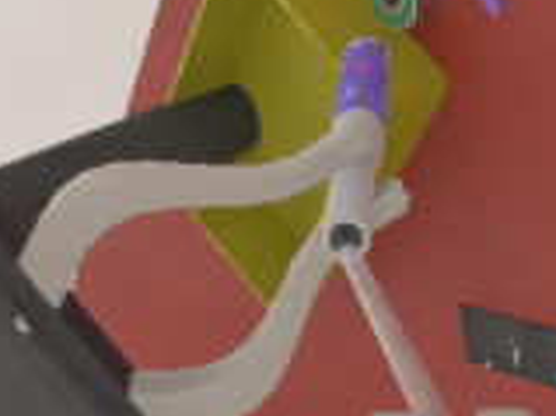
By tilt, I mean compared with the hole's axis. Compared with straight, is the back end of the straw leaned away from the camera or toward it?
Toward the camera
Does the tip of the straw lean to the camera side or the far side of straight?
It leans to the far side, by 12°.
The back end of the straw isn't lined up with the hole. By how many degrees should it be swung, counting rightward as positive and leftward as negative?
-8°
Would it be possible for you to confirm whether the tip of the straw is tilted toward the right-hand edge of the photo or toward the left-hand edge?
It is tilted toward the left-hand edge.
